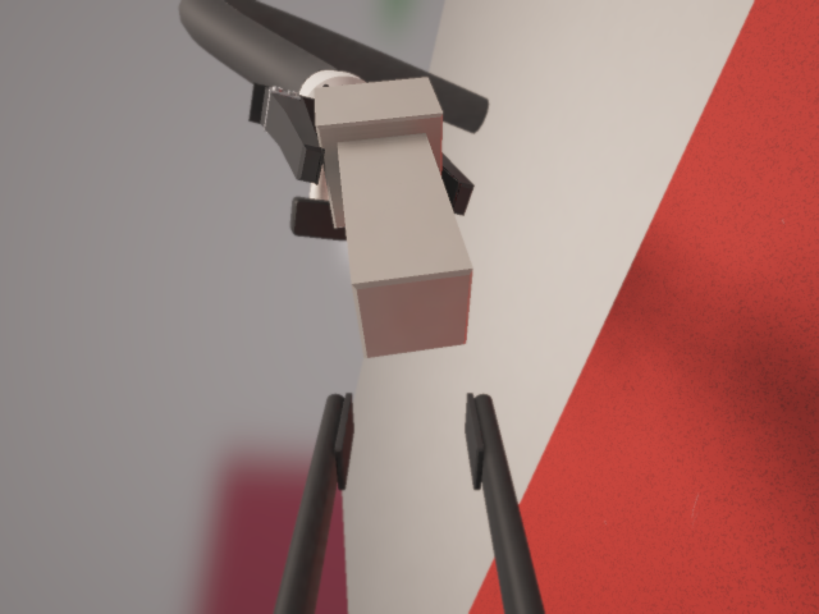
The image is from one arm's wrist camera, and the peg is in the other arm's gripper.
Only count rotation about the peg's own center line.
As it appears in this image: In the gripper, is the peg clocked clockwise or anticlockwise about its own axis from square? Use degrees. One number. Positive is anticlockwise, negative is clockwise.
22
